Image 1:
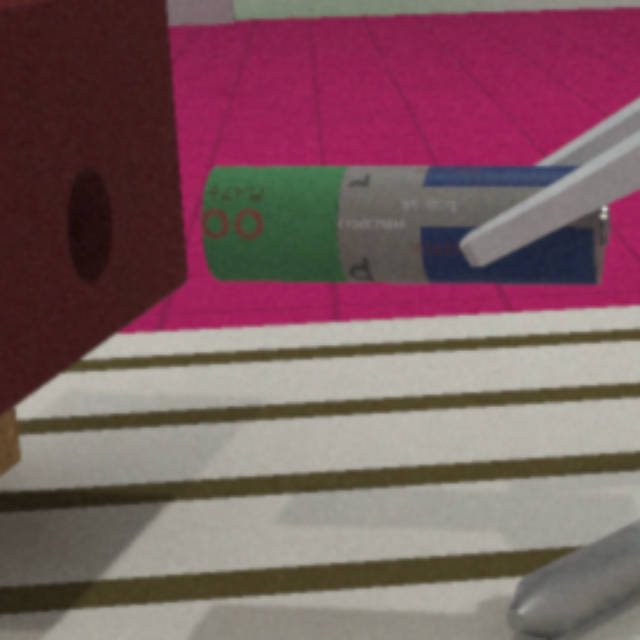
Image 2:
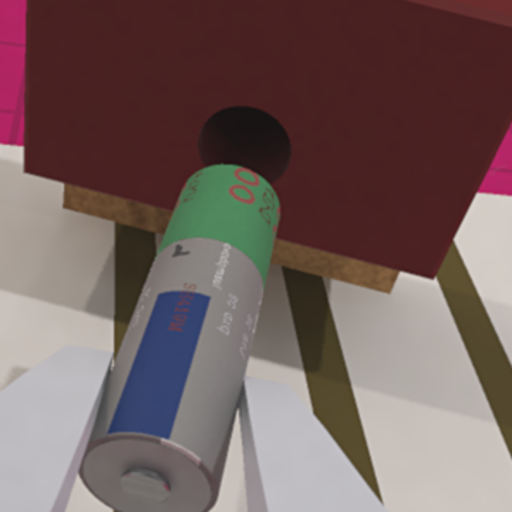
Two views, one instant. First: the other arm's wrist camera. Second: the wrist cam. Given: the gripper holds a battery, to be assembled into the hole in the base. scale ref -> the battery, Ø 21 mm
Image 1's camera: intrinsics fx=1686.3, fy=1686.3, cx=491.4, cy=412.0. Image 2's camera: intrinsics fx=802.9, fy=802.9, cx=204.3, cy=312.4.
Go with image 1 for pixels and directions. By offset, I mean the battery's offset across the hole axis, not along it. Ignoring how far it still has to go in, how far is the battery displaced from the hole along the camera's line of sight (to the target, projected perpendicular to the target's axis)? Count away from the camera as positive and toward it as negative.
+0.7 mm
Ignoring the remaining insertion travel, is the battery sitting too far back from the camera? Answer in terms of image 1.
Yes.
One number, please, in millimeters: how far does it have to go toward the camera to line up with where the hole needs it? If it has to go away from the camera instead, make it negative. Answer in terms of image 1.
+0.7 mm
